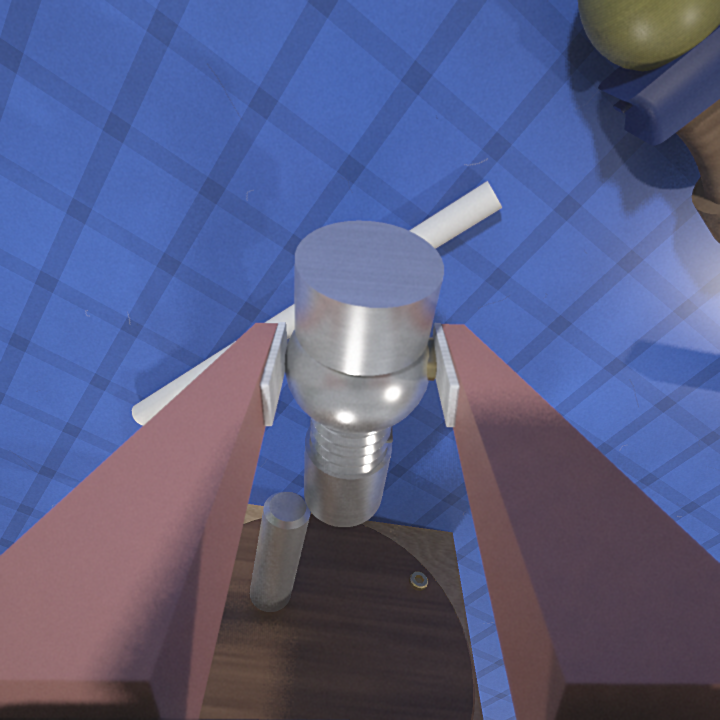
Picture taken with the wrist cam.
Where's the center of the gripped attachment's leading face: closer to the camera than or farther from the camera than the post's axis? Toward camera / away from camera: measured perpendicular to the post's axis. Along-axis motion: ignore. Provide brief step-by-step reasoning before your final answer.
Leading end at (343, 491), post at (287, 506)
Gap along the axis ≈ 5.1 mm
Pushed straight on, it lands at (339, 502)
Its miss has a component of 15.3 px farther from the camera
Scale that way ≈ 2.62 px/mm
Offset = 15.3 / 2.62 = 5.8 mm
Final answer: Farther

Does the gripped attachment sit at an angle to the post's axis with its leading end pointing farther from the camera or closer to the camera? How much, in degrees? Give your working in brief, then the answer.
If it were straight, the gripped attachment would be seen about 42° from end-on
It's seen about 32° from end-on
Its tail end leans 42 - 32 = 10° closer to the camera, so its leading end points farther from the camera
Final answer: Farther, 10°

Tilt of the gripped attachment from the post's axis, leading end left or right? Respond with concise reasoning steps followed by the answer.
Leading end at (343, 491)
50 mm back along its center line: (356, 377)
If it were straight, that would be at (380, 357)
The difference has a component of 20.2 px left
At about 4.11 px/mm, that's 20.2 / 4.11 = 4.9 mm
Its tail end leans asin(4.9 / 50) = 6° that way, so its leading end points right
Final answer: Right
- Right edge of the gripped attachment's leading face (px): (381, 498)
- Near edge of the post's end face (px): (283, 520)
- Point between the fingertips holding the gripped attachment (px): (359, 339)
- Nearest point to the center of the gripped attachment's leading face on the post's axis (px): (290, 494)
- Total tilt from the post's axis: 12°
